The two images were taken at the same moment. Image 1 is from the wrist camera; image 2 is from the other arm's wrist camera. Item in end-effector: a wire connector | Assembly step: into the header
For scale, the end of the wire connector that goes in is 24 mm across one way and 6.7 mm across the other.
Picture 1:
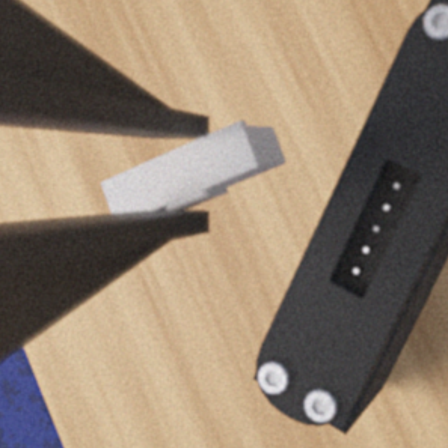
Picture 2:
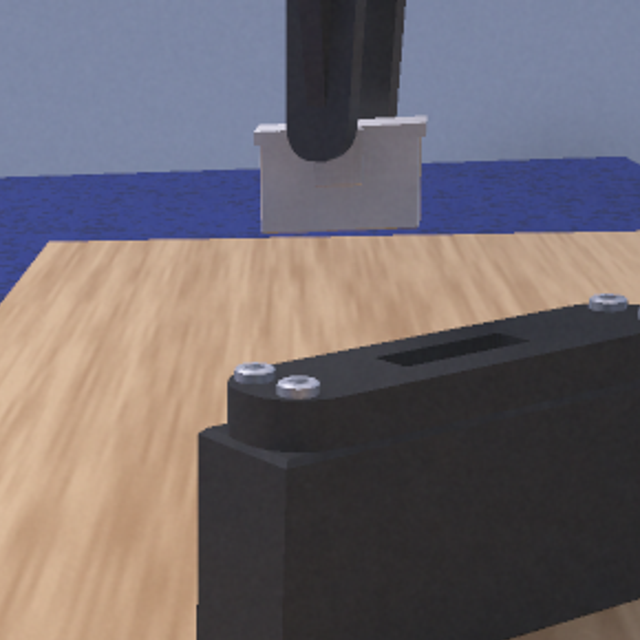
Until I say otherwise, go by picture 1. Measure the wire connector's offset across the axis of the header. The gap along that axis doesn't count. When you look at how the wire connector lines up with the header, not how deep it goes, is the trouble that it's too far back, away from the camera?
Yes
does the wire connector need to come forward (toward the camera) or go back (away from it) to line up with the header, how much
forward, 21.9 mm
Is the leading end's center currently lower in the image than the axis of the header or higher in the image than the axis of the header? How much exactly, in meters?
higher, 0.0132 m
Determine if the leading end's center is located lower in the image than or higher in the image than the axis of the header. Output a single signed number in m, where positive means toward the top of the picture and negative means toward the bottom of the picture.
0.0132
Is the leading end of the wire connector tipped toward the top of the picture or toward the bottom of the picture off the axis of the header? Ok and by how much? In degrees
up, 2°
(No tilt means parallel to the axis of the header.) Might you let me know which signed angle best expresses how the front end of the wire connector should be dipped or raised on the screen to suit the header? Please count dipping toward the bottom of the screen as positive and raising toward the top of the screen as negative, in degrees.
+2°
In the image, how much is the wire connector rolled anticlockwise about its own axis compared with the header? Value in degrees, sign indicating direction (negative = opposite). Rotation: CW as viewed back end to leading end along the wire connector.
-44
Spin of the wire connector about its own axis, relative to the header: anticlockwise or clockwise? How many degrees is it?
clockwise, 44°
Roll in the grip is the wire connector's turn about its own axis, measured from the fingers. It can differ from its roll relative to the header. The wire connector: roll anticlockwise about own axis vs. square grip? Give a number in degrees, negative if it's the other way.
21
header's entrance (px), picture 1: [374, 229]
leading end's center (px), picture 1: [217, 170]
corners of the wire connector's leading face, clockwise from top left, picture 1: [152, 177], [273, 124], [287, 163], [165, 213]
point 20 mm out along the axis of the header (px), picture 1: [346, 238]
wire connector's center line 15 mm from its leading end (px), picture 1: [177, 174]
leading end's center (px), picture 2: [340, 227]
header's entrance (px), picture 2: [453, 349]
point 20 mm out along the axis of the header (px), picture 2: [462, 211]
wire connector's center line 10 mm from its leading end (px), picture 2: [340, 162]
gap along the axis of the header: 0.0147 m
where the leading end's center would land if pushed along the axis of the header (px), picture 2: [336, 320]
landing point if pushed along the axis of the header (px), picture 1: [248, 170]
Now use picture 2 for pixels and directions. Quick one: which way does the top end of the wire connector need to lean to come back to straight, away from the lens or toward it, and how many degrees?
Away from the lens, 2°
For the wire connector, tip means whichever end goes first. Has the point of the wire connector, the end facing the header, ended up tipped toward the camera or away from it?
Away from it
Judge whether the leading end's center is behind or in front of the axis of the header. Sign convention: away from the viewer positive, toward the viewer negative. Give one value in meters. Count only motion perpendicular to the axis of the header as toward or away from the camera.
0.0186
